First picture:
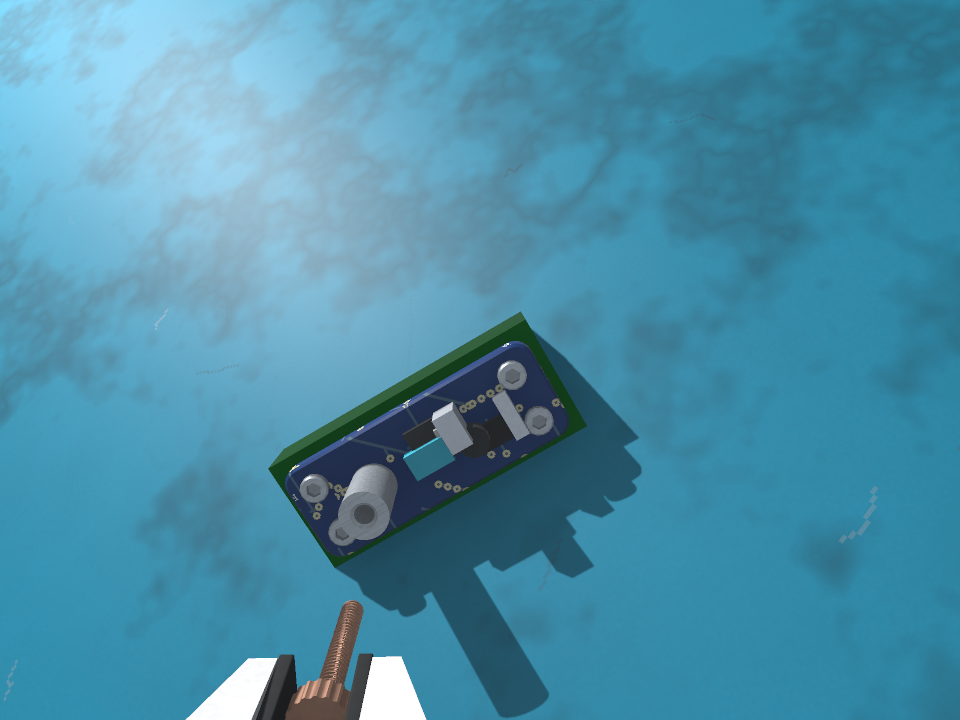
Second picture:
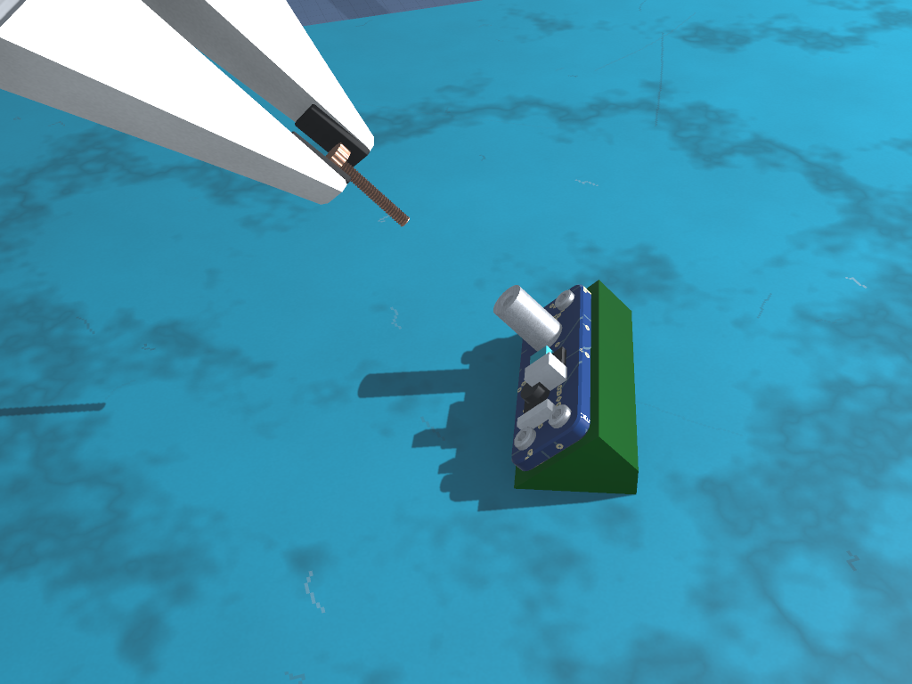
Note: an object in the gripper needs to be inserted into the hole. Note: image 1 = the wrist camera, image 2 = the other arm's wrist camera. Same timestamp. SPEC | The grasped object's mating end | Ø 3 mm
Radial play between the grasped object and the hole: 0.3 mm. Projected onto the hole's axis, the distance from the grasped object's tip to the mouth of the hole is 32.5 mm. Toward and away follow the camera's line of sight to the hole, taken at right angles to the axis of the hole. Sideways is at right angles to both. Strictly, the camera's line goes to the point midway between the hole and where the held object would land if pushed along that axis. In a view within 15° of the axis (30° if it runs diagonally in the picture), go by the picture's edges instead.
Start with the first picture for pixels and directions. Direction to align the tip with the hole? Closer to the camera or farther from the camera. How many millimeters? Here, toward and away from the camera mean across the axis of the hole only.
1 mm farther
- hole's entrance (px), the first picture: x=363, y=515
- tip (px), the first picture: x=352, y=609
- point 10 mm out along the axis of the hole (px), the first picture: x=355, y=539
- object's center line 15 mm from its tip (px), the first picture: x=332, y=677
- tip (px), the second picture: x=405, y=222
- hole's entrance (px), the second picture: x=506, y=299
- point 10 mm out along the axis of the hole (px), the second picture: x=478, y=273
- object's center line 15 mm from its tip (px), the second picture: x=357, y=179
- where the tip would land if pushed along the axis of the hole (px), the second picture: x=501, y=308
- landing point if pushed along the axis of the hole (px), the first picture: x=380, y=514
